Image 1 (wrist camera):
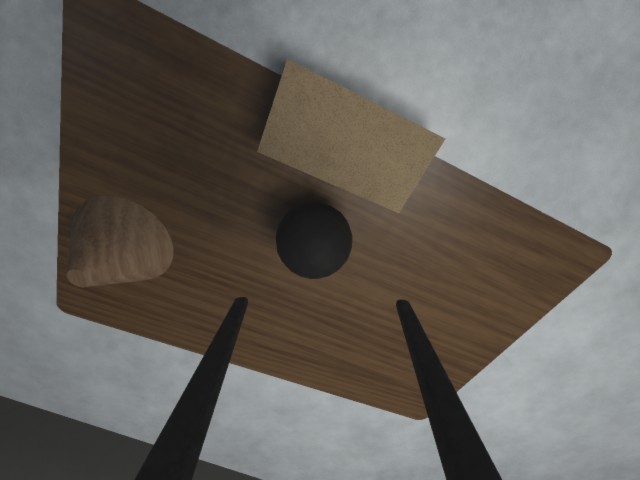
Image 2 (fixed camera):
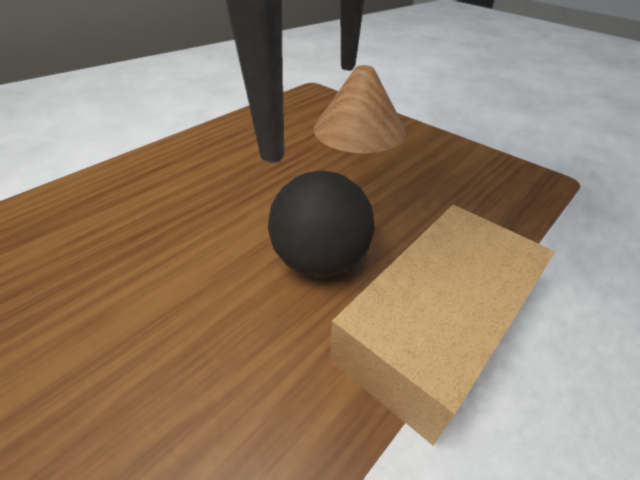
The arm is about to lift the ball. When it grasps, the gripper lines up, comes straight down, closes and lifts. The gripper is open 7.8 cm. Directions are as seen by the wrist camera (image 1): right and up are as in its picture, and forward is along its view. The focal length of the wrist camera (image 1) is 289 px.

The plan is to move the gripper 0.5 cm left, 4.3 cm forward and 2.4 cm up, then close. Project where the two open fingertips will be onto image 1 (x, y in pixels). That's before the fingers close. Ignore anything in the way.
(257, 252) and (372, 254)

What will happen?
It slips out of the fingers as they lift.

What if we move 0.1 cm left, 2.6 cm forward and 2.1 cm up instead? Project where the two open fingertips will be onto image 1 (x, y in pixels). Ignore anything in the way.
(257, 258) and (383, 260)
